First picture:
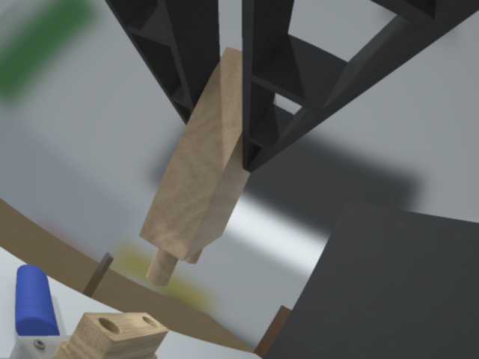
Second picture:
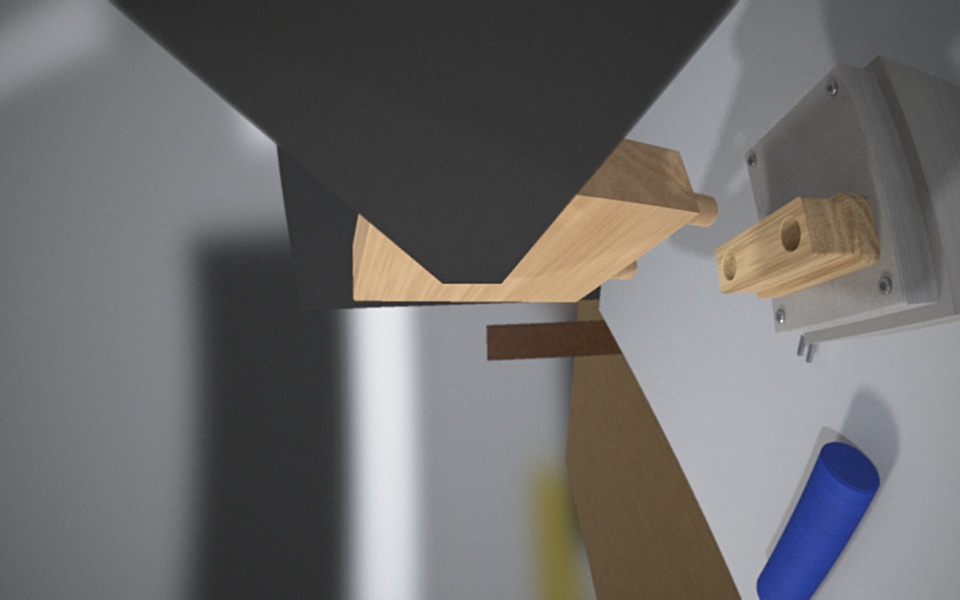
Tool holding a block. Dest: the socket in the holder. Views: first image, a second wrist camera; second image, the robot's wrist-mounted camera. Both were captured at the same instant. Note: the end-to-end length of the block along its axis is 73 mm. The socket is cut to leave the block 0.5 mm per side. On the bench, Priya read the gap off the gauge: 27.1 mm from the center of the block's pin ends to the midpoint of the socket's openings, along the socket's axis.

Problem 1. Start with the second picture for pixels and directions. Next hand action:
Tilt the block's rear end 4° toward the bottom of the picture and 19° away from the viewer, pivoting on its tip. Twist it 9° clockwise, as seen from its rear end. Shift the block 3 mm toward the bottom of the picture and 1 mm toward the viewer. Then push it straight in.
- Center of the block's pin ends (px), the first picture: (174, 269)
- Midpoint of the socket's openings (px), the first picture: (133, 323)
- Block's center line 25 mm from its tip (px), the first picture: (201, 208)
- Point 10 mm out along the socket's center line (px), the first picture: (145, 303)
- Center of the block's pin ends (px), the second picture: (666, 241)
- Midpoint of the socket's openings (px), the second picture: (756, 251)
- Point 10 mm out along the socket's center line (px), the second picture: (725, 251)
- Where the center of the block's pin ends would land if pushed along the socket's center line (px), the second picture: (754, 241)
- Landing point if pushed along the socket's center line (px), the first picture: (138, 328)
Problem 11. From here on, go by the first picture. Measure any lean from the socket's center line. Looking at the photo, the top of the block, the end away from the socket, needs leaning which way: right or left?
right
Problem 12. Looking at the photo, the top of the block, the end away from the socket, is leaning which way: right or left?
left
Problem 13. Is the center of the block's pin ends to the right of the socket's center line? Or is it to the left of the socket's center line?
Right
